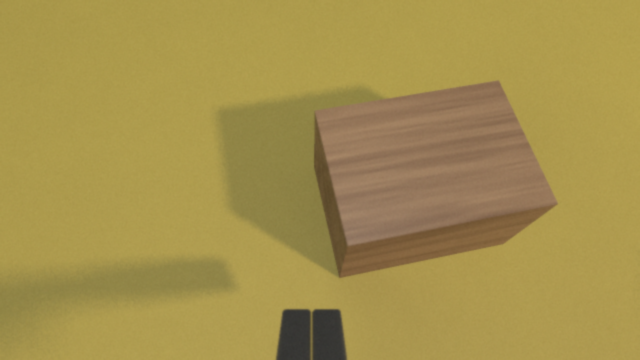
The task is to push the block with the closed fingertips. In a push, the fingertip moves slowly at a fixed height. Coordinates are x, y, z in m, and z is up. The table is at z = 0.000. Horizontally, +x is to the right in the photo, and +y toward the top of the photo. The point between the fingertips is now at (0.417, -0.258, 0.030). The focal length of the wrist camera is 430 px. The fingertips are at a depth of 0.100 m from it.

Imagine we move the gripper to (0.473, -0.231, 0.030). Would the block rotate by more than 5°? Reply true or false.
true

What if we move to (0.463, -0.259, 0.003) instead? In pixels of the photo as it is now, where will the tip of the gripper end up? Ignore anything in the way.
(469, 340)
